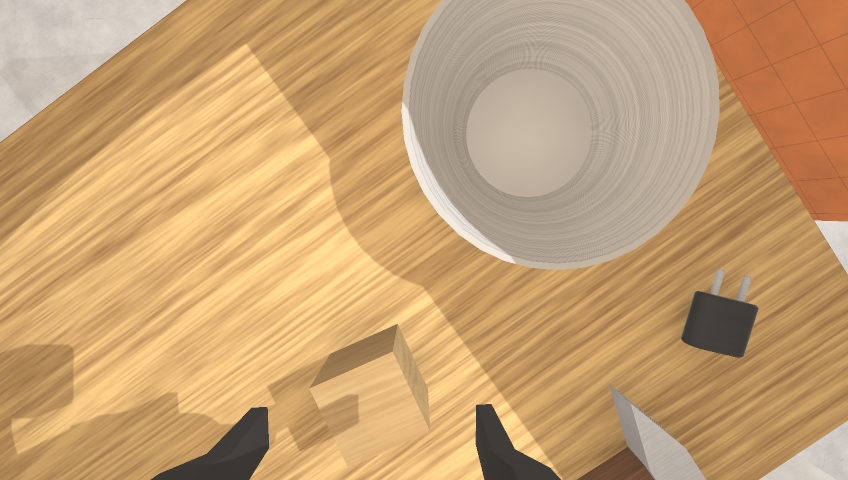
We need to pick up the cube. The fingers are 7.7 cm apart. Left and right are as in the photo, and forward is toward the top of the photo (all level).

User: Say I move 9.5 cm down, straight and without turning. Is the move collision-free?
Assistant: Yes.

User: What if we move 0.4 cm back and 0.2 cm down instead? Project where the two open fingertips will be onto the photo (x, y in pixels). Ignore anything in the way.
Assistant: [270, 435] and [474, 432]

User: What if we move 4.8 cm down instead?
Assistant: [306, 372] and [461, 370]

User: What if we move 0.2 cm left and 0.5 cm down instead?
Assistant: [269, 420] and [469, 417]

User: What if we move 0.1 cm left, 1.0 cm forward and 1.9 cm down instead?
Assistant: [282, 379] and [465, 377]

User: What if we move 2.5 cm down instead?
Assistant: [291, 394] and [466, 392]

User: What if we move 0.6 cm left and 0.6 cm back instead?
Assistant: [254, 443] and [460, 440]

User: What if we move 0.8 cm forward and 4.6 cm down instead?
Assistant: [304, 358] and [461, 356]
